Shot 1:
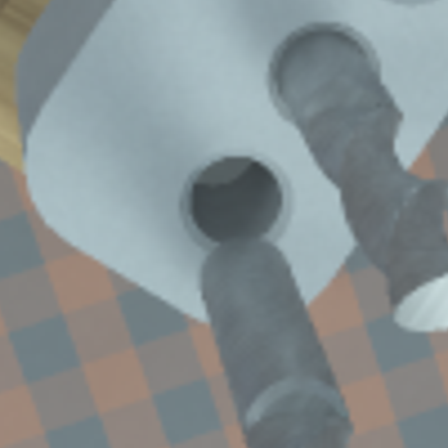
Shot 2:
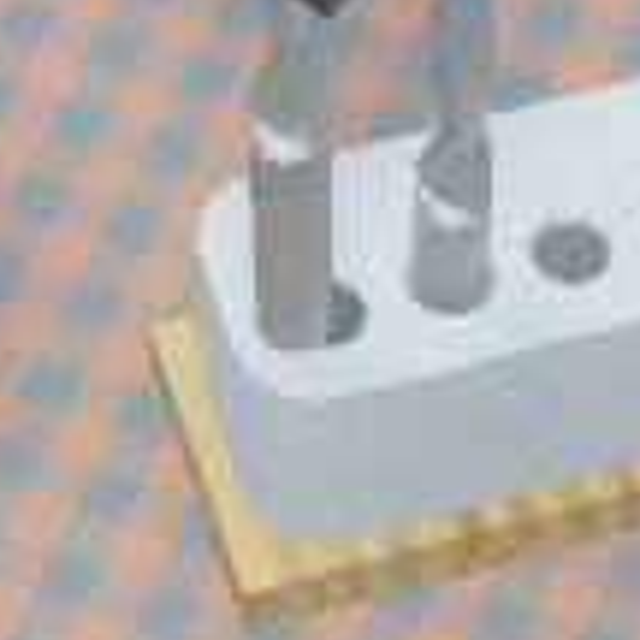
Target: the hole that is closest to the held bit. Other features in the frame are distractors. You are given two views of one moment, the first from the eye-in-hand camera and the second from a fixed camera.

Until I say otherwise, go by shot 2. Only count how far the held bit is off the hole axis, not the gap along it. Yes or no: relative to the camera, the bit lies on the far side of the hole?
No
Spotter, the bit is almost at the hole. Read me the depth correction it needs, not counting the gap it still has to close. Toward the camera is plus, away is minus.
-5 mm
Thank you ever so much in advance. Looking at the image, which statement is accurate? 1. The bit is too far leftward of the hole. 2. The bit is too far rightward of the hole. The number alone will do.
1
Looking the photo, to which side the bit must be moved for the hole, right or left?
Right
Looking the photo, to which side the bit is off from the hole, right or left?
Left
